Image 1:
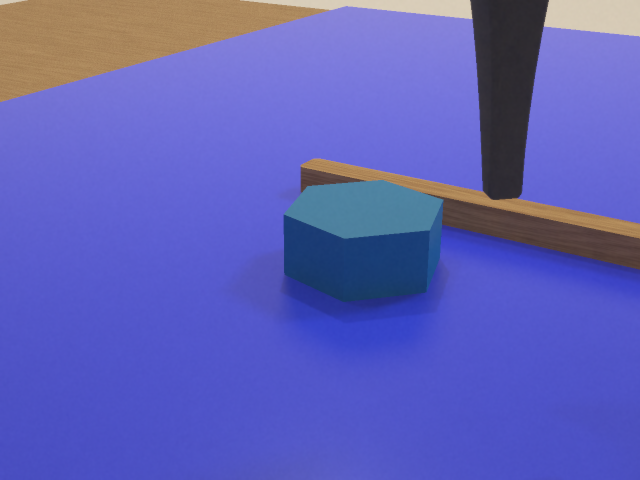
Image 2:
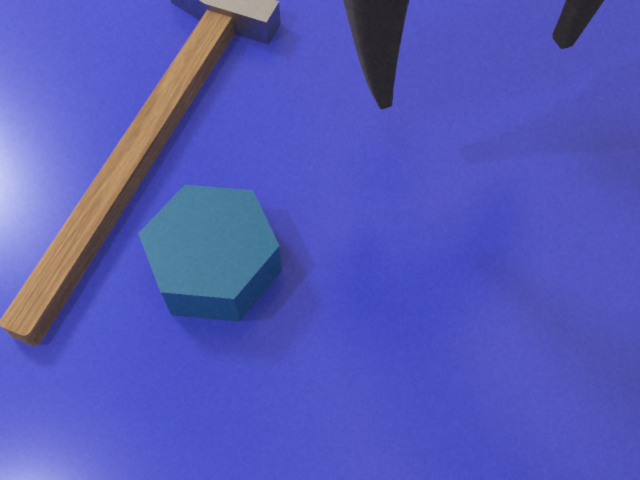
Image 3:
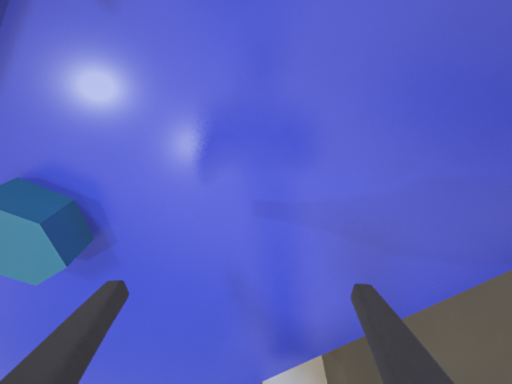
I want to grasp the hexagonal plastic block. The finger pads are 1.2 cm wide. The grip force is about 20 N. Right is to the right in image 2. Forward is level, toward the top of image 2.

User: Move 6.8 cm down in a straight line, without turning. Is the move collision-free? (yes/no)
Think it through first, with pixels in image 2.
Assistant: Path of the gripper's tip: [474, 70] to [454, 146]
Height above the table: 7.3 cm to 0.5 cm
Nothing is in the way.
Answer: yes
